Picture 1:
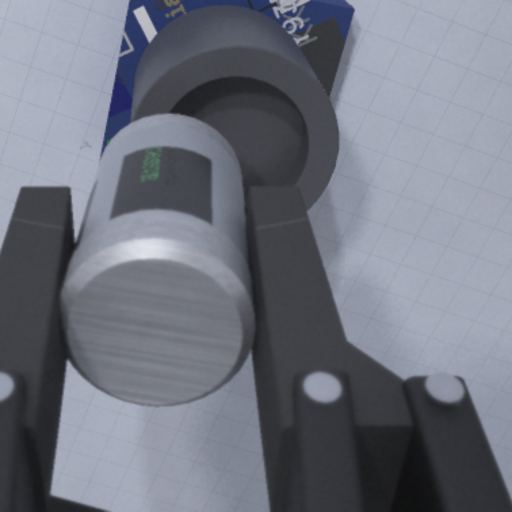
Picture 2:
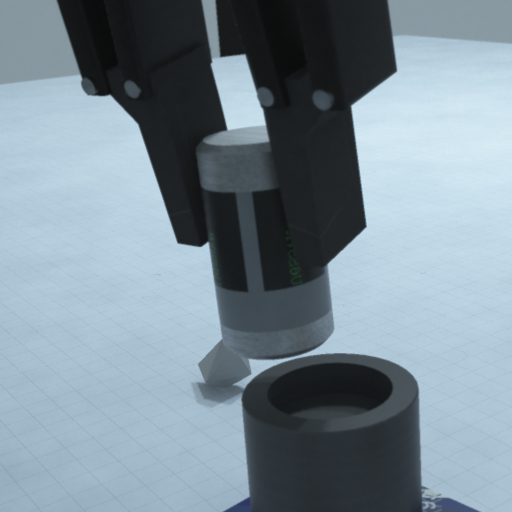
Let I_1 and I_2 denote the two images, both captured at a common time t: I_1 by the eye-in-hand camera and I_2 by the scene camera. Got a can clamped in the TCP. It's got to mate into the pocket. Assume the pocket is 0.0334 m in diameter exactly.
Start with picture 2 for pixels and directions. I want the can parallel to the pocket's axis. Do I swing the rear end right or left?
Right
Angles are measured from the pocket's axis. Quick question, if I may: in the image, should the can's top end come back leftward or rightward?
It should come back 3° rightward.
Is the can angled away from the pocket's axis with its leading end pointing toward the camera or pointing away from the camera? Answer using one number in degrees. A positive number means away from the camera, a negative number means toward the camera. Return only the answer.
-1
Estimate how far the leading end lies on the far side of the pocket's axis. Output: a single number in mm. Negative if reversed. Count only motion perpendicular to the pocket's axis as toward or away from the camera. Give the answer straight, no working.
+7.1
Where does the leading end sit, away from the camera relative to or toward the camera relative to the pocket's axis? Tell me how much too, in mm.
Away, 7.1 mm
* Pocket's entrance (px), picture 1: (233,148)
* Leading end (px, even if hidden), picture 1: (169,177)
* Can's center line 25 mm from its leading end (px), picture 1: (164,234)
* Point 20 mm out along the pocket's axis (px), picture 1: (242,185)
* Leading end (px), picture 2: (279,340)
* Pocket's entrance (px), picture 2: (330,389)
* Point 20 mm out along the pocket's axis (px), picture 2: (326,318)
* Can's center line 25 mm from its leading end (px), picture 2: (268,251)
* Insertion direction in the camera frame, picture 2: [0.04, 0.96, 0.28]
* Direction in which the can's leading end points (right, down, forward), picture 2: [0.09, 0.96, 0.27]
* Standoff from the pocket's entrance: 12.0 mm
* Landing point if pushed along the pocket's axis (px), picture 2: (282,381)
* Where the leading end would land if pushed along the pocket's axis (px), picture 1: (169,155)
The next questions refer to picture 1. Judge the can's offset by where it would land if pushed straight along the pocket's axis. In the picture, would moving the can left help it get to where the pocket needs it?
No
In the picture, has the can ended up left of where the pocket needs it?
Yes
